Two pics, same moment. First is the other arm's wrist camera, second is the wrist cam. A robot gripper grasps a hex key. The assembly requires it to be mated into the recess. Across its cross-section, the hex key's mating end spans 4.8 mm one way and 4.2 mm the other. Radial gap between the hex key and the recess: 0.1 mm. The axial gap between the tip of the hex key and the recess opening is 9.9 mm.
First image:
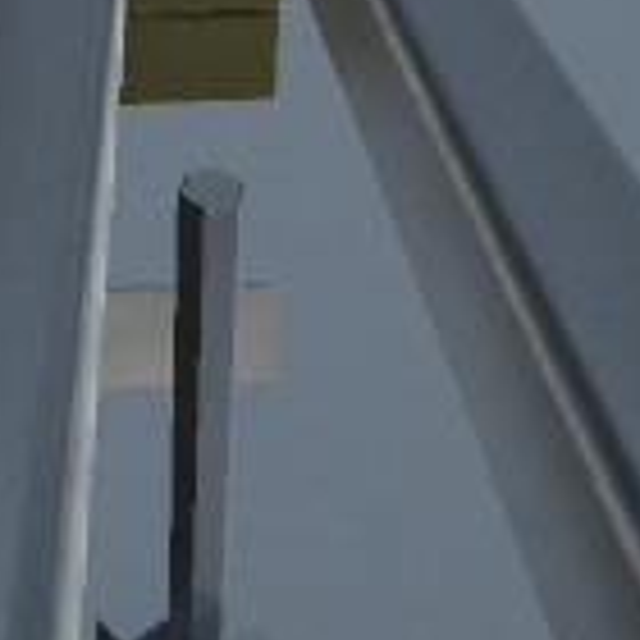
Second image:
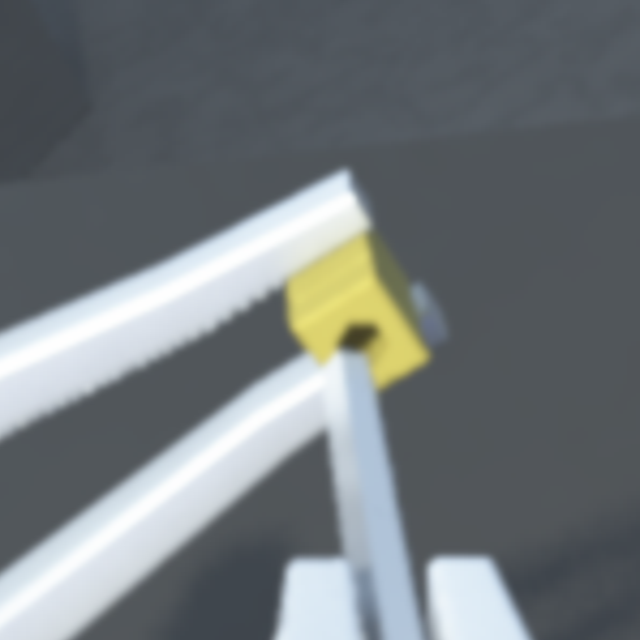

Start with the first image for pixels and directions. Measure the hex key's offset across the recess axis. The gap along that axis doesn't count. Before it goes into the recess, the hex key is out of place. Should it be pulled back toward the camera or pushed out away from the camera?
Pushed out
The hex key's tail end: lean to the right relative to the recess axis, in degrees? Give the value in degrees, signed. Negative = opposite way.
0
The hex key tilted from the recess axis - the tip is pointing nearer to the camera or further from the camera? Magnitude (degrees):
0°
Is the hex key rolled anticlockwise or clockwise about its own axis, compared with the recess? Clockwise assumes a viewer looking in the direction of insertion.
clockwise
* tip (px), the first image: (211, 188)
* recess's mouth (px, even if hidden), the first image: (190, 60)
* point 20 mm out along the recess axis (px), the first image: (184, 286)
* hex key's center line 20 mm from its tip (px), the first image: (204, 397)
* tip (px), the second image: (348, 374)
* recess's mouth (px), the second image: (362, 344)
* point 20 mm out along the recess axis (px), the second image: (377, 422)
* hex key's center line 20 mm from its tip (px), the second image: (362, 461)
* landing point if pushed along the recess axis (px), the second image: (342, 338)
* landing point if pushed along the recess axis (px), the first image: (215, 70)
